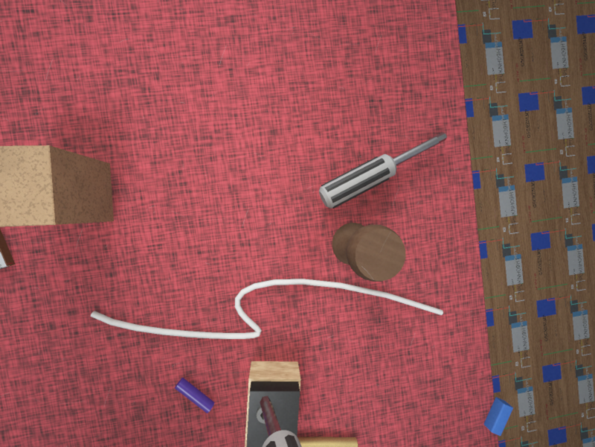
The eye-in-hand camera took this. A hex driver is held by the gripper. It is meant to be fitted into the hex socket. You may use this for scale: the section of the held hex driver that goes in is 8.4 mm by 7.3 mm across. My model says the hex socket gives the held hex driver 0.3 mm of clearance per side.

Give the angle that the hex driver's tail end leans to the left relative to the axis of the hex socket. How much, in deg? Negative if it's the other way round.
-9
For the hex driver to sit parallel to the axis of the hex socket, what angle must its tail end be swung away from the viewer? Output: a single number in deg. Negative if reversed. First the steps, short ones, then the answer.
If it were straight, the hex driver would be seen about 34° from end-on
It's seen about 24° from end-on
Its tail end leans 34 - 24 = 10° toward the viewer, so its leading end points away from the viewer
Final answer: 10
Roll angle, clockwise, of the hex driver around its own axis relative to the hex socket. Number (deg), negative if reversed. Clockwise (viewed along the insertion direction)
-5
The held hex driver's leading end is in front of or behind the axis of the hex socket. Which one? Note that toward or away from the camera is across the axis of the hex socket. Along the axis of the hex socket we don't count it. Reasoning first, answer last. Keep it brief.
Leading end at (265, 401), hex socket at (265, 415)
Gap along the axis ≈ 20.7 mm
Pushed straight in, it lands at (265, 384)
Its miss has a component of 30.3 px toward the viewer
Scale that way ≈ 1.14 px/mm
Offset = 30.3 / 1.14 = 26.6 mm
Final answer: In front
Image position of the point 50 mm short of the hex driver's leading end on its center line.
(276, 437)
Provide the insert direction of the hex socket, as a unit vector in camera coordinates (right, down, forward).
[-0.10, -0.04, 0.99]
